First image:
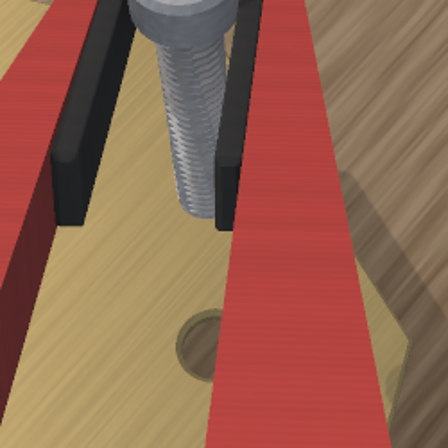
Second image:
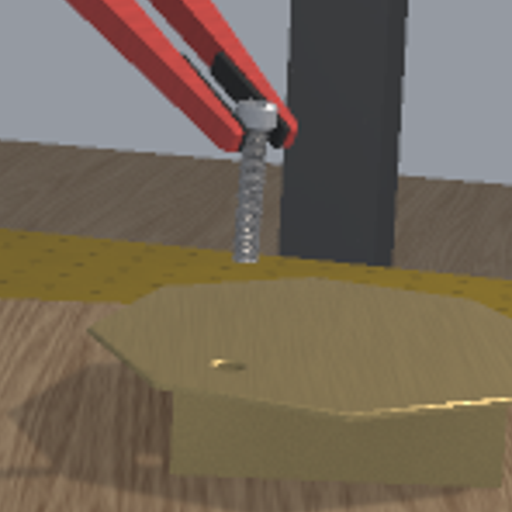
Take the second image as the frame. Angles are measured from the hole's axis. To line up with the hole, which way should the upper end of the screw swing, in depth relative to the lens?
Away from the lens

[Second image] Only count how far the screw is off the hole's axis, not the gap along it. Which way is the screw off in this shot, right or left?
It's off to the right.

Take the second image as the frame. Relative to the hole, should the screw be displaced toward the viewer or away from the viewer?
Away from the viewer

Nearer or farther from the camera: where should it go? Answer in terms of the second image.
farther
